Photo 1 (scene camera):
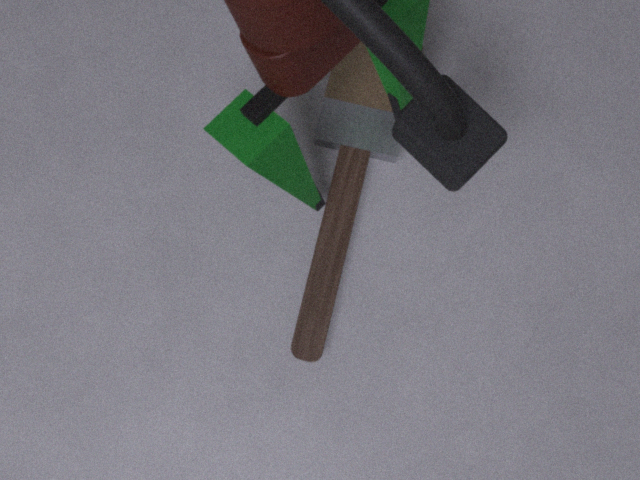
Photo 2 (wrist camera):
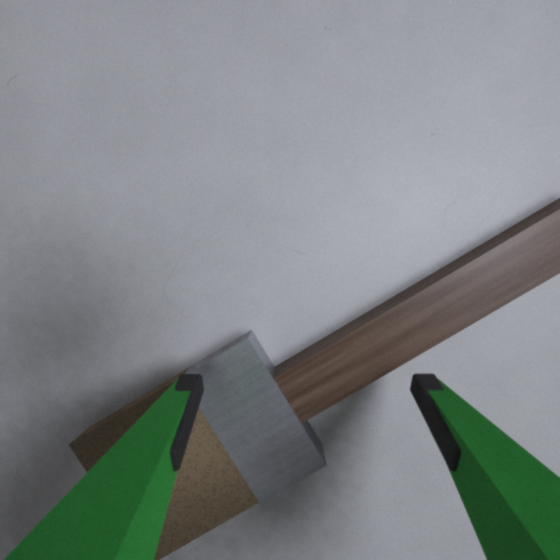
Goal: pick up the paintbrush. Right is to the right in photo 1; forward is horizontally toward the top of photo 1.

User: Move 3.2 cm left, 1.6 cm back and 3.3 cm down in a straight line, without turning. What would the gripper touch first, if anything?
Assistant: The paintbrush
